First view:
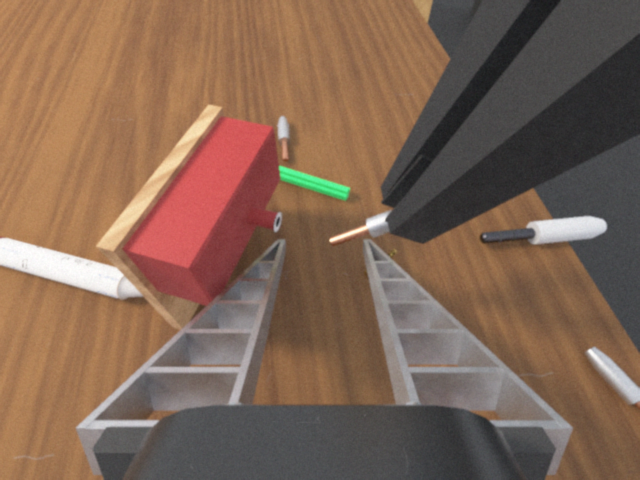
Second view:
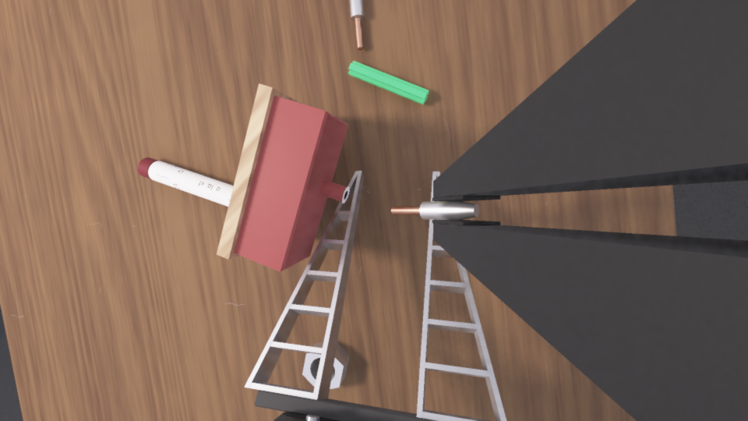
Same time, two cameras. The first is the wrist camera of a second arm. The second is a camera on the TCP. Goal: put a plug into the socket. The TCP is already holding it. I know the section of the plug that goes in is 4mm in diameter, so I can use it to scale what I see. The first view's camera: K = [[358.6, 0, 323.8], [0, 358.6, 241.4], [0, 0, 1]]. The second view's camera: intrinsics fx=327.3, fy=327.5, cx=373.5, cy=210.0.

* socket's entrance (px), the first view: (277,221)
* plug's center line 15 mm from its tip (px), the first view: (363,230)
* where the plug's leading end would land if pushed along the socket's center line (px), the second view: (348,195)
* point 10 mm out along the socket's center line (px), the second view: (364,201)
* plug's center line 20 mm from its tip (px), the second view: (428,210)
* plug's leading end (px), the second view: (392,210)
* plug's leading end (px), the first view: (330,242)
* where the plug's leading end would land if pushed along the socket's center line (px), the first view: (278,229)
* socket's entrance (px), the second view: (345,195)
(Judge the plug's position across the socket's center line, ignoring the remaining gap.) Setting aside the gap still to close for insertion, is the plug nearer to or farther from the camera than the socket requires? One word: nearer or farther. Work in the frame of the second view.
farther
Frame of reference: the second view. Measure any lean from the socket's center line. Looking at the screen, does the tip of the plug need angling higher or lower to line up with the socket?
Higher
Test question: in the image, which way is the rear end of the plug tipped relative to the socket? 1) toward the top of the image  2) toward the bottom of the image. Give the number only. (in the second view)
1
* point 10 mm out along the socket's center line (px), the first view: (300,227)
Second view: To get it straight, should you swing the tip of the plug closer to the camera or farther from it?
closer
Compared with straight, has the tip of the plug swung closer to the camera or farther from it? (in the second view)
farther
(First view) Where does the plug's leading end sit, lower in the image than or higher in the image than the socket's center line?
lower
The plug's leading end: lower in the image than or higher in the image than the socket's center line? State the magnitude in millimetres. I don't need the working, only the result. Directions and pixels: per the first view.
2.9 mm lower
